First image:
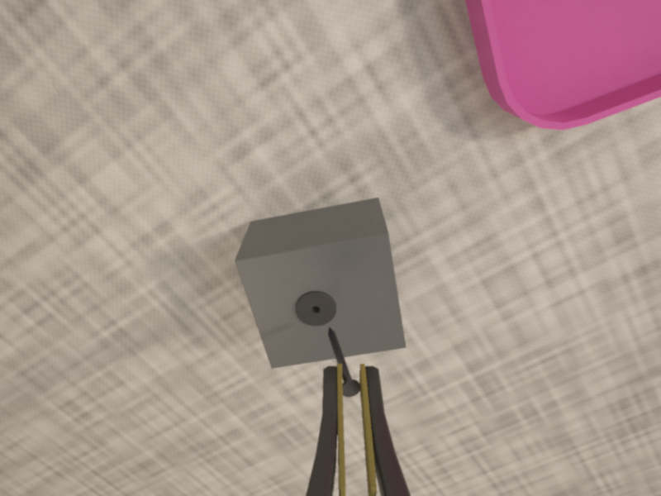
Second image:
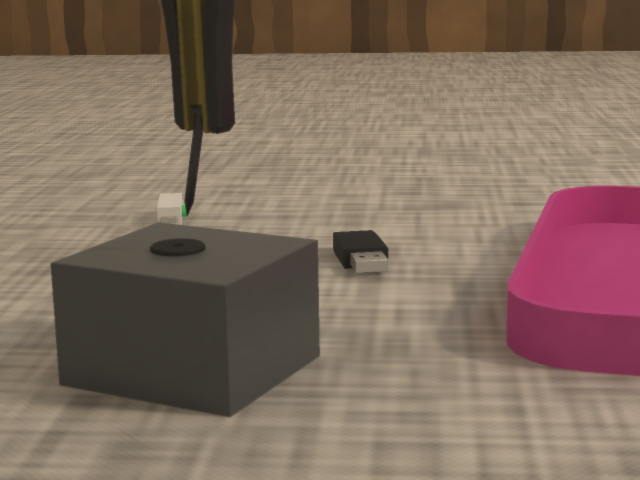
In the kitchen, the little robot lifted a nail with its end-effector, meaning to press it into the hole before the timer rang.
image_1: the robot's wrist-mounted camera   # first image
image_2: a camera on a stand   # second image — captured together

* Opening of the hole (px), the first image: (315, 310)
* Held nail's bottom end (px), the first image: (329, 327)
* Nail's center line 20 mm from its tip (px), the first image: (342, 364)
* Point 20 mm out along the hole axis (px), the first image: (313, 345)
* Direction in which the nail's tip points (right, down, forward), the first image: [-0.21, -0.43, 0.88]
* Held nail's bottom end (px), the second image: (187, 215)
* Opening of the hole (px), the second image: (177, 244)
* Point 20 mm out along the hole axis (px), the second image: (174, 174)
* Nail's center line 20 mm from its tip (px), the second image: (196, 146)
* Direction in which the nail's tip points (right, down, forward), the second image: [-0.16, 0.92, 0.35]
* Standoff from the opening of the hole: 9.3 mm
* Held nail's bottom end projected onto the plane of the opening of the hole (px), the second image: (188, 248)
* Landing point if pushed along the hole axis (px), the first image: (329, 312)

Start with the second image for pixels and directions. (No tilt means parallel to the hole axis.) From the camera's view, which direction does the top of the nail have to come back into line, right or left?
Left

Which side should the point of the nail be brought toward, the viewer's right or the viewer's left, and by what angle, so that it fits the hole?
The viewer's right, 9°

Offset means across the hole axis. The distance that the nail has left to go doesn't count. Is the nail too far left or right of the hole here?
right

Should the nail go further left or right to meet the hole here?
left

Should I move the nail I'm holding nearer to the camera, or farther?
I should move it farther.

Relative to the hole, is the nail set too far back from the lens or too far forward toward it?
Too far forward toward the lens, 4.2 mm.

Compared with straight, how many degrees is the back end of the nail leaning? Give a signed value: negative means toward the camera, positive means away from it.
-8°
